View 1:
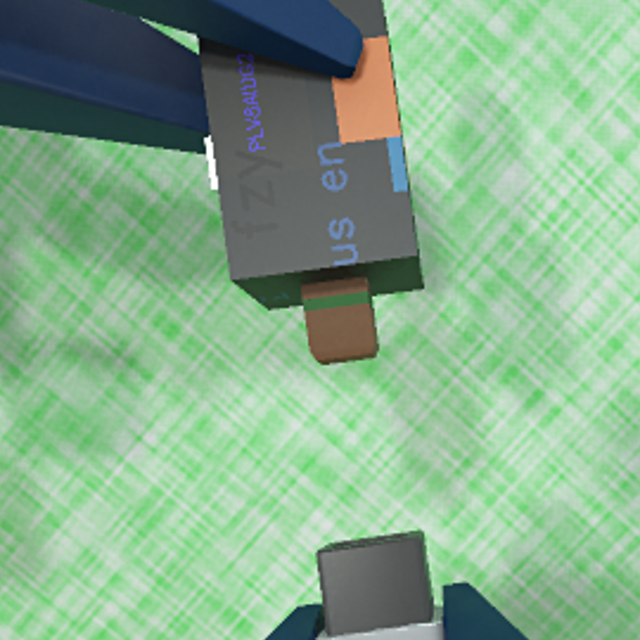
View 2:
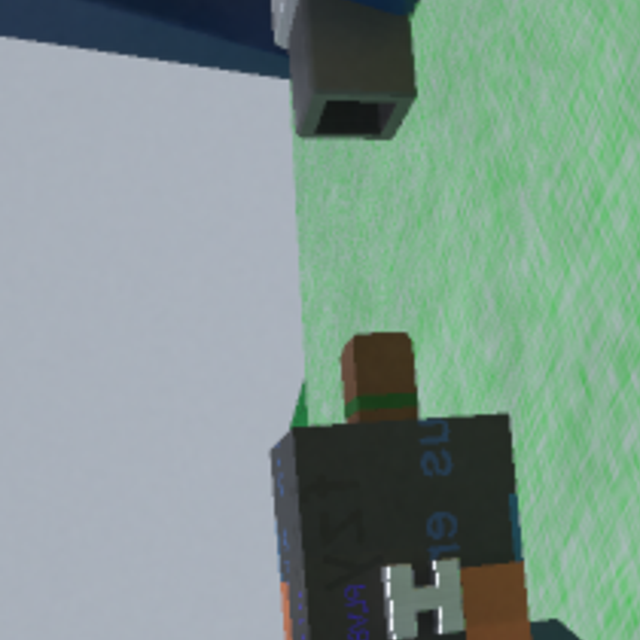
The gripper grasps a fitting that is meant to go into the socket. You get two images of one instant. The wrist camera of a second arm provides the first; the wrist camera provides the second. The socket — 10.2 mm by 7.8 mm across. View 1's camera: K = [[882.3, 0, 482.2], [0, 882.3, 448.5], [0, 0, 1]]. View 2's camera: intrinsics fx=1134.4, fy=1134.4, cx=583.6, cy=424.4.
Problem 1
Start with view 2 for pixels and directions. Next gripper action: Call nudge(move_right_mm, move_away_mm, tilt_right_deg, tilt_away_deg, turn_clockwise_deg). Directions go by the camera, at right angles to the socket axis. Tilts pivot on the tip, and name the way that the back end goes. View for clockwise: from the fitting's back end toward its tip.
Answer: nudge(0.0, 0.0, 0, 0, 0)
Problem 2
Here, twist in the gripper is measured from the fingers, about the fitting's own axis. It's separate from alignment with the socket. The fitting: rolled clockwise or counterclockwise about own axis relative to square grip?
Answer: clockwise
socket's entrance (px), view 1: (371, 539)
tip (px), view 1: (346, 359)
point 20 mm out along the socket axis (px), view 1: (352, 397)
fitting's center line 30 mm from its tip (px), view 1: (317, 148)
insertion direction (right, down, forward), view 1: [0.14, 0.99, -0.01]
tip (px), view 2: (374, 338)
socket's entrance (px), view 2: (354, 118)
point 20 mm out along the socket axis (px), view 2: (370, 291)
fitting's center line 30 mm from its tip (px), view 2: (398, 608)
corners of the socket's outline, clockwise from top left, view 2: (326, 100), (397, 102), (380, 135), (314, 133)
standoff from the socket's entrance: 25 mm
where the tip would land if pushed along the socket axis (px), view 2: (355, 118)
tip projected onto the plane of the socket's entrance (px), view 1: (371, 539)
